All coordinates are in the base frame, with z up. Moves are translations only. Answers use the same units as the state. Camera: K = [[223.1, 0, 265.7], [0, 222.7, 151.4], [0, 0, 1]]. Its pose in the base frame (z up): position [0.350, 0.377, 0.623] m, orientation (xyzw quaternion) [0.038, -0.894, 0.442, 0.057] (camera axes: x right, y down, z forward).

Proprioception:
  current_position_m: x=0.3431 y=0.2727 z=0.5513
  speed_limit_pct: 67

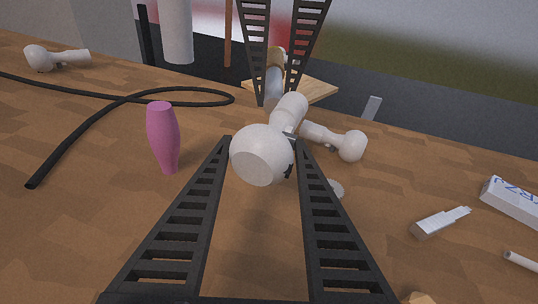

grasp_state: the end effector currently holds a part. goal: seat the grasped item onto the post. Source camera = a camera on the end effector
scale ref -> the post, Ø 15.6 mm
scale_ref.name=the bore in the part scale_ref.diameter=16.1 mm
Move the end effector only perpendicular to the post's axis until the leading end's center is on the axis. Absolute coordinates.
x=0.3568 y=0.2721 z=0.5432
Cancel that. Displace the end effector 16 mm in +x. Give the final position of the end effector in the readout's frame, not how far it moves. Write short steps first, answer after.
Now at x=0.3431 y=0.2727 z=0.5513
Move by x=0.0160 y=0.0000 z=0.0000
x: 0.3431 + 0.0160 = 0.3591
y: 0.2727 + 0.0000 = 0.2727
z: 0.5513 + 0.0000 = 0.5513
Answer: x=0.3591 y=0.2727 z=0.5513
